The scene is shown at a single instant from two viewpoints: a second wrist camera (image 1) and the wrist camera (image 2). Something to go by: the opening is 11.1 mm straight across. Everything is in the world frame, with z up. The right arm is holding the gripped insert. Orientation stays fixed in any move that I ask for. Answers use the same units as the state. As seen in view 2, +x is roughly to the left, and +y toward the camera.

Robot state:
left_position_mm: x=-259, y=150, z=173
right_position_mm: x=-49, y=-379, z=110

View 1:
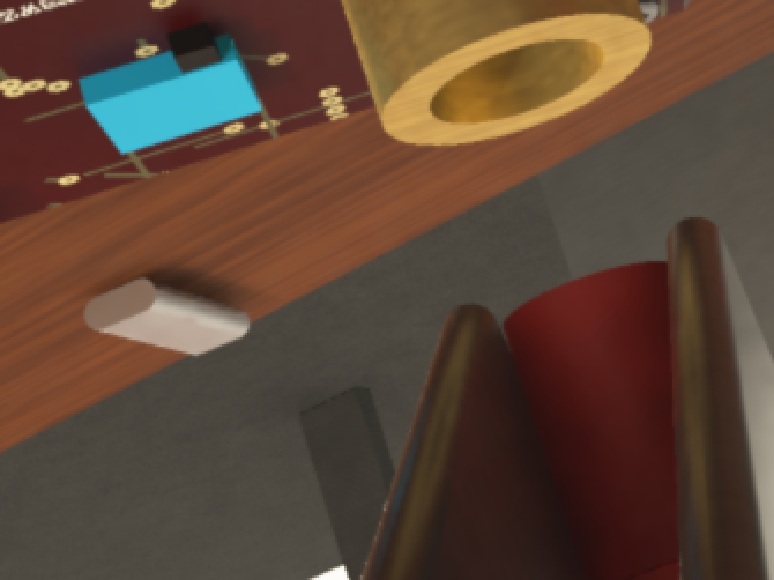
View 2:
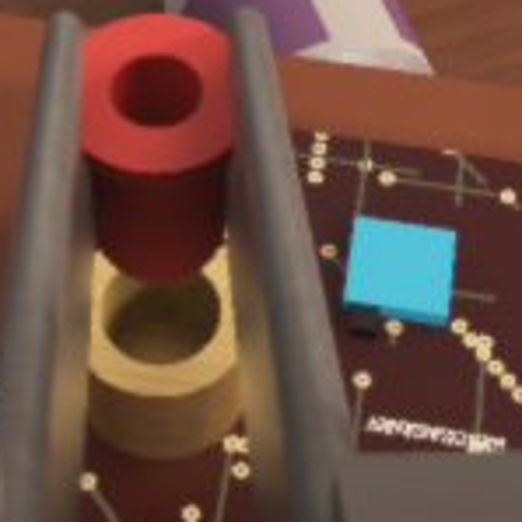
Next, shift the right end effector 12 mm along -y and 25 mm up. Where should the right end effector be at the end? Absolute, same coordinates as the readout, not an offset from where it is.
x=-49, y=-391, z=135
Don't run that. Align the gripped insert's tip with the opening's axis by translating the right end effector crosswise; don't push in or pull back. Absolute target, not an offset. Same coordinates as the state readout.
x=-49, y=-379, z=110
